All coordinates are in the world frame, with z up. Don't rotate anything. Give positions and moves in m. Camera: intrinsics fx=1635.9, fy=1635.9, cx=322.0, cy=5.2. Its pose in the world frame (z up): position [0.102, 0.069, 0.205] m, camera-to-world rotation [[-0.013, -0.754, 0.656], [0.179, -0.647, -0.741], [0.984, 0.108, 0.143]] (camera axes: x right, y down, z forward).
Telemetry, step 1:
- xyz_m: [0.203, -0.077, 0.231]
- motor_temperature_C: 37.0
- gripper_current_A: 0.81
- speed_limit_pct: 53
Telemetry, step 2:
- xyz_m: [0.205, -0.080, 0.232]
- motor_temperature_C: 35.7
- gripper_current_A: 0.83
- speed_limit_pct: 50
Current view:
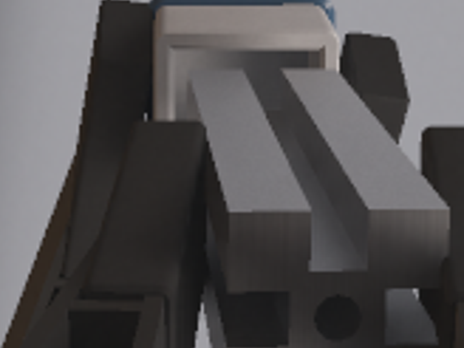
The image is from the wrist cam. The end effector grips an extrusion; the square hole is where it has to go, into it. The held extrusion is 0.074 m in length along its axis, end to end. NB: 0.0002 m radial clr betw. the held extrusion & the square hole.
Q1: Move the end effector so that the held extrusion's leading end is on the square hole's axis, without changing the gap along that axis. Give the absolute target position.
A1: [0.205, -0.080, 0.231]

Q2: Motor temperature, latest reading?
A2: 35.7 C

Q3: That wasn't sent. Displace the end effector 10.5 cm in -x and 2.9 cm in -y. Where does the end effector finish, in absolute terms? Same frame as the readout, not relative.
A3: [0.100, -0.109, 0.232]
